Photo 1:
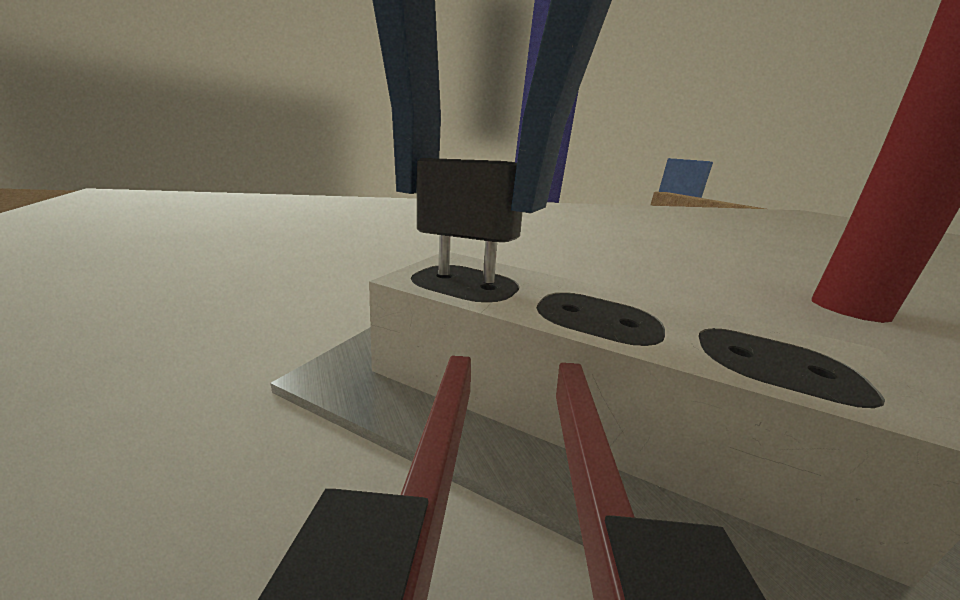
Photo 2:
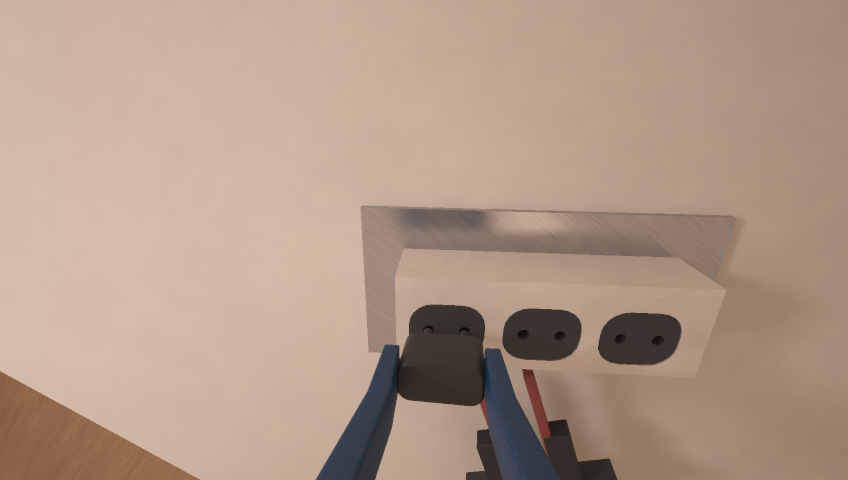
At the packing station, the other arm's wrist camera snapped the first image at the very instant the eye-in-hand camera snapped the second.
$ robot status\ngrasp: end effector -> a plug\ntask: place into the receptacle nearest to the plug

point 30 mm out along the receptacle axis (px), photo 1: (472,200)
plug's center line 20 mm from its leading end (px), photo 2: (443,354)
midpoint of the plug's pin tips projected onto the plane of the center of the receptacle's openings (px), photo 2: (446,331)
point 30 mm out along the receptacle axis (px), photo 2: (446,371)
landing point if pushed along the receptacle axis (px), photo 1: (465,281)
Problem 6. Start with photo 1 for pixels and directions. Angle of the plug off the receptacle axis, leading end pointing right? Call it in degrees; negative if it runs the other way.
2
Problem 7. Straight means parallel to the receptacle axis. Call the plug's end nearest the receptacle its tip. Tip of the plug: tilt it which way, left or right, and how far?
2° to the left
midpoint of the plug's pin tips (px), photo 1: (465,278)
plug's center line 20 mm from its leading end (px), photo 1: (468,225)
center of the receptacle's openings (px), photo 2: (446,331)
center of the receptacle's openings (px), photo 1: (465,281)
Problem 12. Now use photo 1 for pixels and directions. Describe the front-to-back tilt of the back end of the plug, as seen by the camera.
Leaning away from the camera
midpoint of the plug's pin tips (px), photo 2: (446,332)
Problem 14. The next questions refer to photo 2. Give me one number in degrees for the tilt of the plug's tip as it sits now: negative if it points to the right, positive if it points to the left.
-4°
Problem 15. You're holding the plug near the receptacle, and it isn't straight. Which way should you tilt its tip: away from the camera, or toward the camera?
toward
